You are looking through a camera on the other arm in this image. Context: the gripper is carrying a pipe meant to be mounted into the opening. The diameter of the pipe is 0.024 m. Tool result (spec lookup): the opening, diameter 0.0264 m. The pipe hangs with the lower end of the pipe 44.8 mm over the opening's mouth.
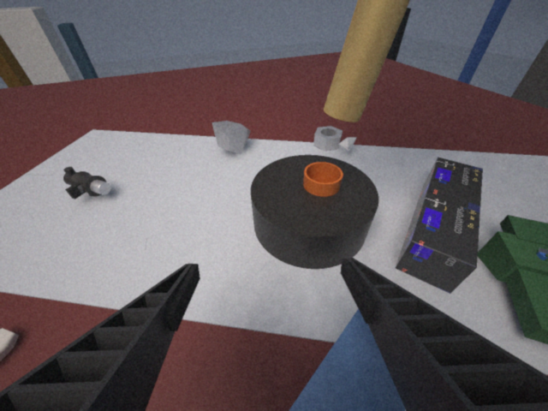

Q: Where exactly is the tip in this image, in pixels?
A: (341, 114)
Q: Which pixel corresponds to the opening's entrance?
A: (323, 172)
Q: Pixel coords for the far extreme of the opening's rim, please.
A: (325, 163)
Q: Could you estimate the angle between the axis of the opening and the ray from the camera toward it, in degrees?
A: 55°
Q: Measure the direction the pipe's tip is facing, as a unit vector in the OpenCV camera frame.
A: [-0.18, 0.74, 0.64]
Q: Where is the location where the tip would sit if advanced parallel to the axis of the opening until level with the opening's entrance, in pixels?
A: (331, 171)
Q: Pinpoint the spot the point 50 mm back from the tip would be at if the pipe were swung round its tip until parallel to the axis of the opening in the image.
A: (359, 15)
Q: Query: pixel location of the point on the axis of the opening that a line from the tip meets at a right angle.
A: (332, 114)
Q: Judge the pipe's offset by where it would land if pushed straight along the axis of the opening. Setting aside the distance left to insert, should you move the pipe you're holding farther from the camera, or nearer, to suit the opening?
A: Nearer
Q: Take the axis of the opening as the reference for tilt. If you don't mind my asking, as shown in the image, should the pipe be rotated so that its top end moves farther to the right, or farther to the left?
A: Its top end should move 10° farther to the left.
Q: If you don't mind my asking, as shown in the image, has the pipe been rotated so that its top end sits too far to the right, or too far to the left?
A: Its top end sits 10° too far to the right.
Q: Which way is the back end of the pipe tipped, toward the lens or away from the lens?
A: Away from the lens
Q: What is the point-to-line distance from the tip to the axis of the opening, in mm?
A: 6.3 mm
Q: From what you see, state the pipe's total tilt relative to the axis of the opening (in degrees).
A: 11°
